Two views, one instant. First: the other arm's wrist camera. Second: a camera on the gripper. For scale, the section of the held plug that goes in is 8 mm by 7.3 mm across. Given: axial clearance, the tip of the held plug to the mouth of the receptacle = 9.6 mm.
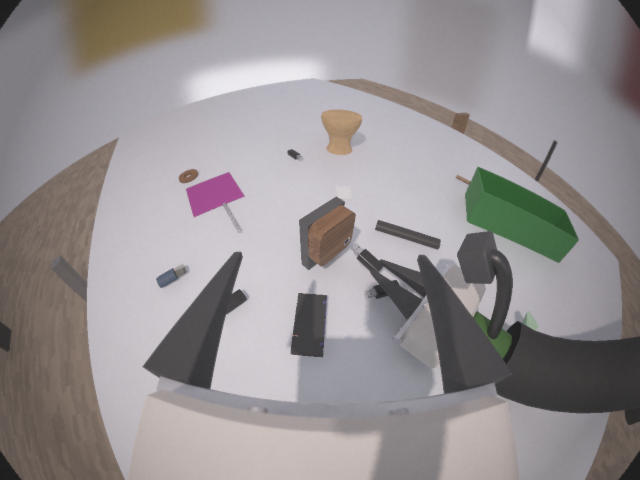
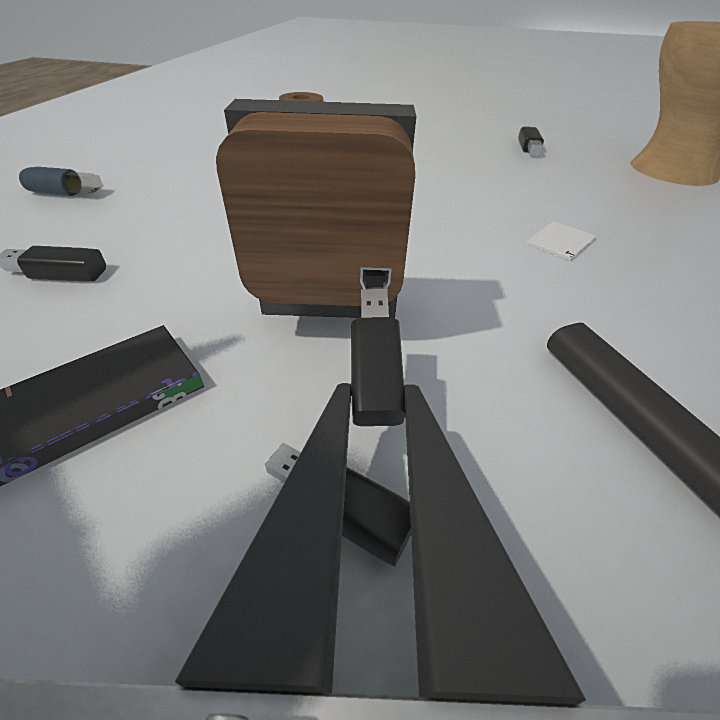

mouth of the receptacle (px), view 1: (346, 241)
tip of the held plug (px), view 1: (353, 246)
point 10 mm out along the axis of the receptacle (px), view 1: (353, 246)
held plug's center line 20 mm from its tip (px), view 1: (366, 258)
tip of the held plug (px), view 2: (373, 296)
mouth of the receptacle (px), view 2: (375, 280)
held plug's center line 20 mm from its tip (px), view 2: (375, 350)
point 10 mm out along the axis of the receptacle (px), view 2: (375, 298)
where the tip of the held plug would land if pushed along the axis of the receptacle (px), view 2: (374, 279)
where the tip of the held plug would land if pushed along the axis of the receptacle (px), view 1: (346, 241)
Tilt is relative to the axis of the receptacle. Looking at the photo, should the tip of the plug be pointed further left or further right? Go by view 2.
It should be pointed further right.
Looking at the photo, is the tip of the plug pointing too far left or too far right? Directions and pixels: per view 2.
It's pointing too far left.
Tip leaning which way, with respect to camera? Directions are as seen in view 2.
Toward the camera.
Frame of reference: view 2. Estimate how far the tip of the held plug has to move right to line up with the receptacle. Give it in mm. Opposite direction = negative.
0.4
